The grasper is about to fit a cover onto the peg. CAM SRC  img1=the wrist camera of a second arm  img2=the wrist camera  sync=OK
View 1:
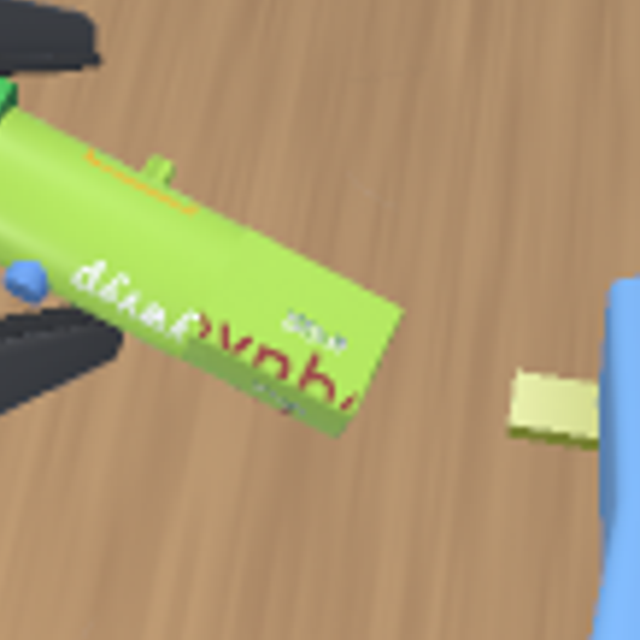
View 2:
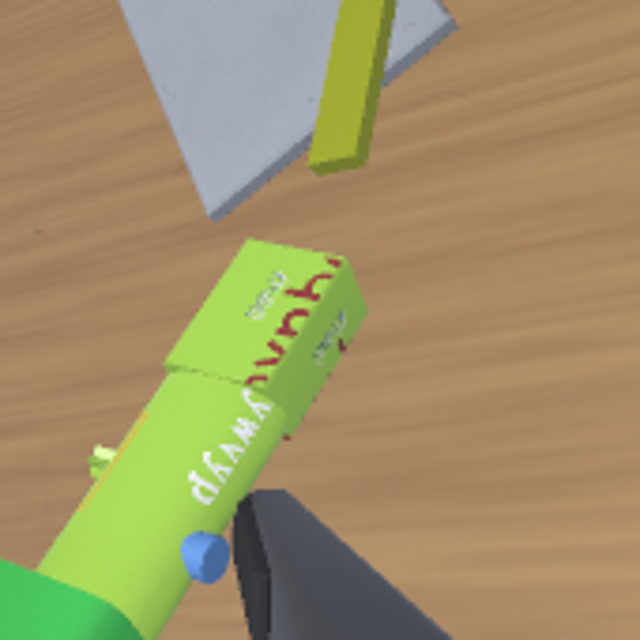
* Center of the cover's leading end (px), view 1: [370, 375]
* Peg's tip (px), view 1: [511, 403]
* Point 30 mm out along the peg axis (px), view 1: [201, 352]
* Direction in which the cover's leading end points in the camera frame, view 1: [0.88, 0.46, 0.09]
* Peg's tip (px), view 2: [336, 166]
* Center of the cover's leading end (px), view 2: [308, 274]
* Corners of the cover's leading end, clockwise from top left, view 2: [246, 236], [348, 255], [371, 312], [272, 291]
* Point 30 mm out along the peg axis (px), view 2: [284, 433]
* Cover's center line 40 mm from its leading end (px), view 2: [95, 603]
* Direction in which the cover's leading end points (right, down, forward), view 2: [0.50, -0.78, 0.39]
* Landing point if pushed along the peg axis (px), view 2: [331, 157]
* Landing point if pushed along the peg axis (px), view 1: [512, 398]
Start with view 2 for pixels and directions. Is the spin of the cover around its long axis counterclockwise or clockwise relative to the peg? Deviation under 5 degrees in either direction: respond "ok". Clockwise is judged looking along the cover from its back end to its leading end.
Clockwise
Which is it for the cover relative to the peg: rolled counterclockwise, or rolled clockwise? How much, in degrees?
Clockwise, 12 degrees
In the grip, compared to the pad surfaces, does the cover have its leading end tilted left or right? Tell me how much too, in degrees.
Right, 32 degrees
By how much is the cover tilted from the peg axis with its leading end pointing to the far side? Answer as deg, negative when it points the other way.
+7
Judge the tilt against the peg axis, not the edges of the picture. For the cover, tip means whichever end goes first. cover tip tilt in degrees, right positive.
19
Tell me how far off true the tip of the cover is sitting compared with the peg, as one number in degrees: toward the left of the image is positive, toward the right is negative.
-19°
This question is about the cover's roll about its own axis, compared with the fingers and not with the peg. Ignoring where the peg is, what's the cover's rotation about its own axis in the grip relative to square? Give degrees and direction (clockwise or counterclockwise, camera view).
27° counterclockwise
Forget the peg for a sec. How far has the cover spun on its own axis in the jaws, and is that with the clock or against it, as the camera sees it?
27 degrees against the clock
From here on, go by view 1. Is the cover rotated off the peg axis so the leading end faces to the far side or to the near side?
Far side
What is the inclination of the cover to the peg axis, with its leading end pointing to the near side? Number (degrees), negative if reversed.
-9
